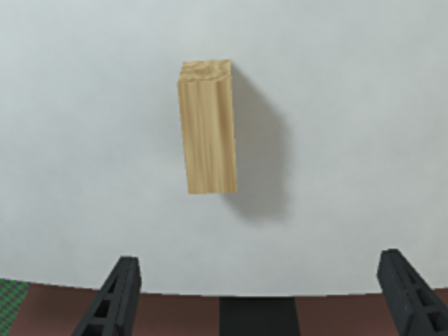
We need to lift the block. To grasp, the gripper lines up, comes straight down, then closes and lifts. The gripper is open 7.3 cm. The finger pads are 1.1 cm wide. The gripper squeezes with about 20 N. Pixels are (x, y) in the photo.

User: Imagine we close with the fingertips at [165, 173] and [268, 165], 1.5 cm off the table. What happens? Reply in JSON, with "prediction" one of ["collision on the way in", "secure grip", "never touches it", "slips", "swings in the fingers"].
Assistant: {"prediction": "secure grip"}
